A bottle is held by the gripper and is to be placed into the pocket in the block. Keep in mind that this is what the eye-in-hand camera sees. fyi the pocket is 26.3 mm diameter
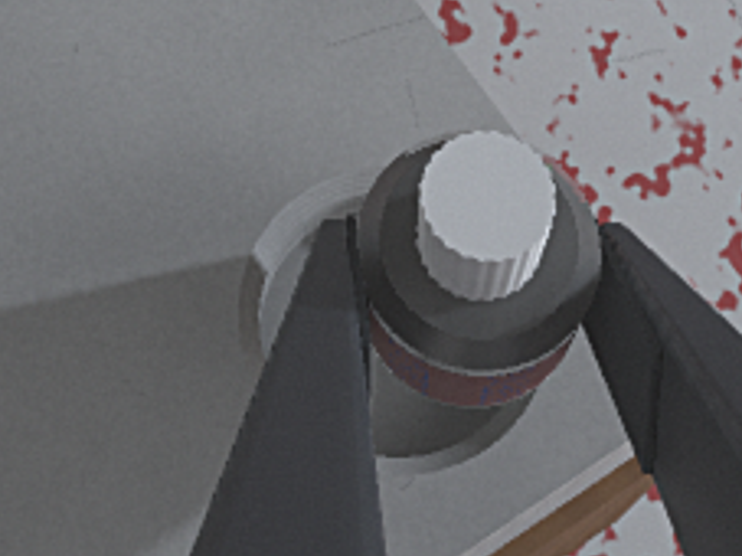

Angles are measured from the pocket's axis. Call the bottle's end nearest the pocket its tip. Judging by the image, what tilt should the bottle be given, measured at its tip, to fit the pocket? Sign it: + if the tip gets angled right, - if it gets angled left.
-1.9°

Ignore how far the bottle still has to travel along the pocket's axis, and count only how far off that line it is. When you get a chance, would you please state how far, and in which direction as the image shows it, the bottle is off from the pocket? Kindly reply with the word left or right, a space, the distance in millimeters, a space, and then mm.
right 6.4 mm

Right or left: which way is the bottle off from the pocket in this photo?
It's off to the right.

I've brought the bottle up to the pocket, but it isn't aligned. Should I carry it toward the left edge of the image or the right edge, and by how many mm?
The left edge, 6.4 mm

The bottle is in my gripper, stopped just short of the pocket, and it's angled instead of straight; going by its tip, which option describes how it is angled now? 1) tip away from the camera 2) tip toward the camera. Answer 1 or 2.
1

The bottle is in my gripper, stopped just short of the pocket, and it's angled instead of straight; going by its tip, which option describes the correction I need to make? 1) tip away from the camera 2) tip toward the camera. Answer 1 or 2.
2

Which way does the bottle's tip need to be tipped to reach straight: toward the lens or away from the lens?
Toward the lens, by 5.2°.
